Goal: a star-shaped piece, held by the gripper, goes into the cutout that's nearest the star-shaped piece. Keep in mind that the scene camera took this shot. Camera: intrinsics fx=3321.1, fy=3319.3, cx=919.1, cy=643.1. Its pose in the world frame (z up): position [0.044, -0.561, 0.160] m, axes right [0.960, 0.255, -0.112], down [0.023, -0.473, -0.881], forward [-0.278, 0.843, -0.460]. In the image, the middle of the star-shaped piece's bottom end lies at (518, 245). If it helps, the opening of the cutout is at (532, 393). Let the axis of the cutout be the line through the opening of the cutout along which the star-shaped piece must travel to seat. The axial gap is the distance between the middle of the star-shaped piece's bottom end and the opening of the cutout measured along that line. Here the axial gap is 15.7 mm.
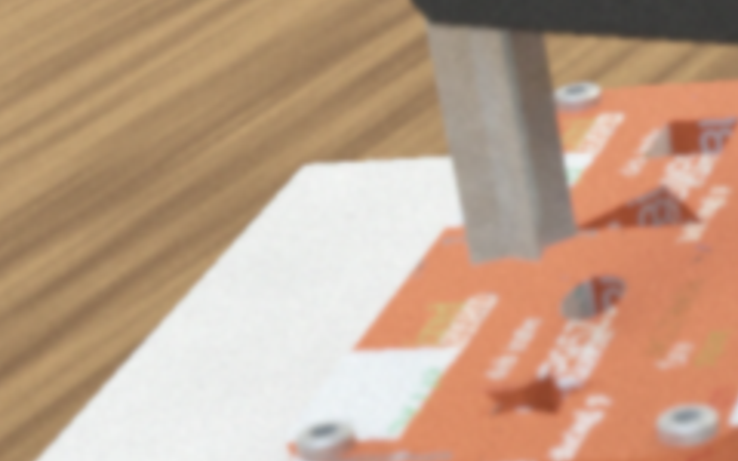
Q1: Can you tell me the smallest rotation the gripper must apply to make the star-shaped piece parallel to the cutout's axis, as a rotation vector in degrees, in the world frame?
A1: [0, 0, 0]

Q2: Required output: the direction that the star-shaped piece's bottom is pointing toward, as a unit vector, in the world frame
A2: [0.00, 0.00, -1.00]

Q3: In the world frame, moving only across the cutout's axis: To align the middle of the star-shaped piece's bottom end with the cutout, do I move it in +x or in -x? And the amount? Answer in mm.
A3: -x, 1.2 mm

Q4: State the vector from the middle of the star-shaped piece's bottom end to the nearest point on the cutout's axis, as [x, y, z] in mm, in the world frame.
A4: [-1.2, -0.1, 0.0]

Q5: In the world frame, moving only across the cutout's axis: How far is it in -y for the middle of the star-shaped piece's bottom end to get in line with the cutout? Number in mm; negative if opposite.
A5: 0.1

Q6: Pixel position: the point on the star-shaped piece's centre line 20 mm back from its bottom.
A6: (483, 49)

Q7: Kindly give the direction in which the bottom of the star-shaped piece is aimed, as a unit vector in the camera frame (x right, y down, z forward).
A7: [0.11, 0.88, 0.46]

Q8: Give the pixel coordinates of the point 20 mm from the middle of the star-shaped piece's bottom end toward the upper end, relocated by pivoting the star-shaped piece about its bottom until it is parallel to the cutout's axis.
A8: (483, 49)

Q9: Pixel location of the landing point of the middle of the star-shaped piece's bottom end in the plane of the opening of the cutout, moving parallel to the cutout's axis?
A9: (544, 392)
